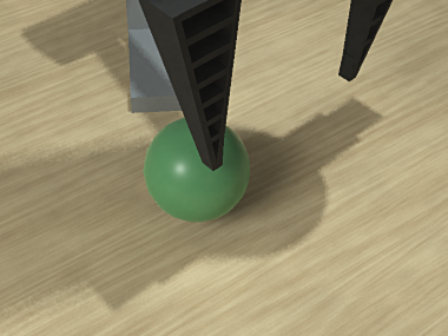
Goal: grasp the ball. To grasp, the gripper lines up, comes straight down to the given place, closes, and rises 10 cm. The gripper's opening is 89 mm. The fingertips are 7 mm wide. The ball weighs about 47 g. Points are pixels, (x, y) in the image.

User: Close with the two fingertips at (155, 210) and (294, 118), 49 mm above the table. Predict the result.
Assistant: The fingers miss it, and close on air.
